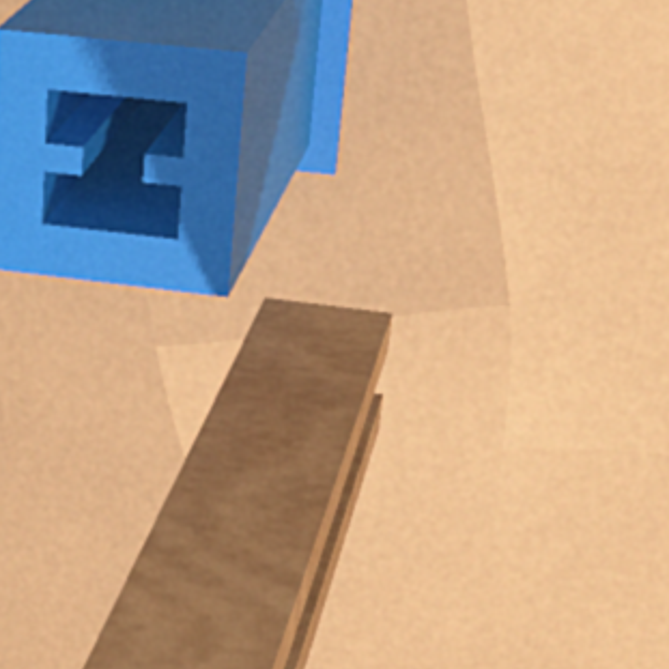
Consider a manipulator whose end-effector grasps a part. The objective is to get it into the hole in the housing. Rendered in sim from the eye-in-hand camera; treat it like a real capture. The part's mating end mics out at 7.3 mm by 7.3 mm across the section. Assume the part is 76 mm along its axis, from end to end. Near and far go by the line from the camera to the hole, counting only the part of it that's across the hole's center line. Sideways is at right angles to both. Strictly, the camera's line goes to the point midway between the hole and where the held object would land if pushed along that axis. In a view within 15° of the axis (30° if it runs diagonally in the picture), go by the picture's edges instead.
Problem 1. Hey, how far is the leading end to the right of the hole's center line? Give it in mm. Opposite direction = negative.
16.3

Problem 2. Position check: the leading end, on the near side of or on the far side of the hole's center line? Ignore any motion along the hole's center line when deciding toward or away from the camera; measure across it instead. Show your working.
Leading end at [322, 362], hole at [112, 164]
Gap along the axis ≈ 2.9 mm
Pushed straight in, it lands at [329, 344]
Its miss has a component of 51.3 px to the far side
Scale that way ≈ 15.99 px/mm
Offset = 51.3 / 15.99 = 3.2 mm
Answer: Far side

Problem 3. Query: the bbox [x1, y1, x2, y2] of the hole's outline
[42, 89, 186, 239]

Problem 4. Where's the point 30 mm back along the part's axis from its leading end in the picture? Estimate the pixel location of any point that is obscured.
[231, 594]

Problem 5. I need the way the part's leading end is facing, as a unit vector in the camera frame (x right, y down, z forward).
[0.29, -0.40, 0.87]

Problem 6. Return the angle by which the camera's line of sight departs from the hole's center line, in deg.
21 degrees

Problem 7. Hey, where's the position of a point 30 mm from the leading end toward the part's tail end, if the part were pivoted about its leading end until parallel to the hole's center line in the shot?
[231, 594]

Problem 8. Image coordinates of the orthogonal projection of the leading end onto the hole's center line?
[101, 179]
